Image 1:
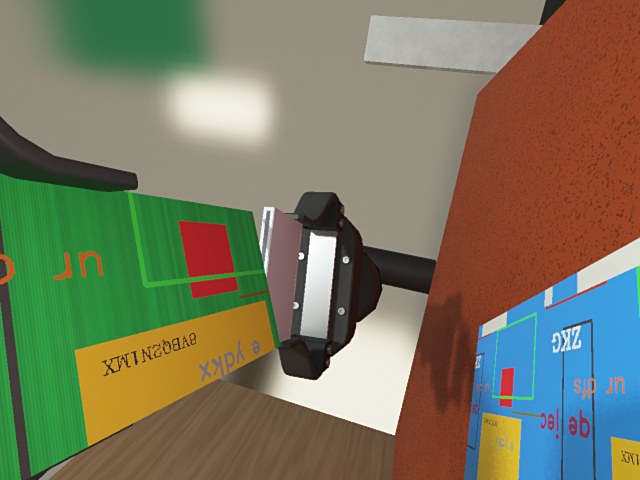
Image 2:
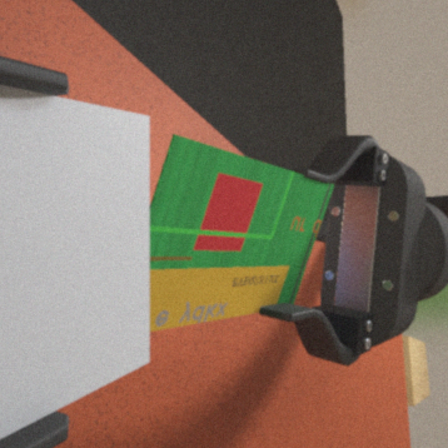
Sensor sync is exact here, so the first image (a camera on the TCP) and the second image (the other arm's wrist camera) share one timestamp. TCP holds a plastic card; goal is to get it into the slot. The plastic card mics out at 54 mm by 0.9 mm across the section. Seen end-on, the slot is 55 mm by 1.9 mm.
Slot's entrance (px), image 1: (260, 276)
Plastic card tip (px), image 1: (265, 277)
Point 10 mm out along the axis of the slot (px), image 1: (249, 275)
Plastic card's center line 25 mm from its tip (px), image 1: (223, 283)
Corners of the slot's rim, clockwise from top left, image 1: (266, 211), (270, 211), (254, 345), (250, 344)
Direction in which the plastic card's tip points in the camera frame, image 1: [0.41, 0.02, 0.91]
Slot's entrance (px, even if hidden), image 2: (142, 238)
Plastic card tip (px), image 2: (140, 237)
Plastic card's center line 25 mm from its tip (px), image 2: (210, 240)
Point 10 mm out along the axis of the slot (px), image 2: (170, 234)
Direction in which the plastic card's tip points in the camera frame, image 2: [-0.52, -0.14, -0.84]
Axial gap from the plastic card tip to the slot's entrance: 3 mm
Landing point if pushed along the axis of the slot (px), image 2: (130, 238)
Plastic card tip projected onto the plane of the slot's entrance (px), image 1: (268, 277)

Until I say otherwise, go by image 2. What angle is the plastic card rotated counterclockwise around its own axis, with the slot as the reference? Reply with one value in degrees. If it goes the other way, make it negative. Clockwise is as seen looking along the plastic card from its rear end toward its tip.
18

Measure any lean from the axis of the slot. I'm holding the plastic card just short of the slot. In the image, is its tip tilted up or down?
Up

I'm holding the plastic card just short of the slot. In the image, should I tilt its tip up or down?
Down

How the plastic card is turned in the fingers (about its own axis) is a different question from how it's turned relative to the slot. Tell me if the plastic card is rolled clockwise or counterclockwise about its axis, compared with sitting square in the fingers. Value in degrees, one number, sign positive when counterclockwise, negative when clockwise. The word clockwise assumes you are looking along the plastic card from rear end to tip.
15

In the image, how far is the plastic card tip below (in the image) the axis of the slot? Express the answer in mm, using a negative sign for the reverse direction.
0

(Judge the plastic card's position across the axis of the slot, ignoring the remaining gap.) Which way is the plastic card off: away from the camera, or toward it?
away

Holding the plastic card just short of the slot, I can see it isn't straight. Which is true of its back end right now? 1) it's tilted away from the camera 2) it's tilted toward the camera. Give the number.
2
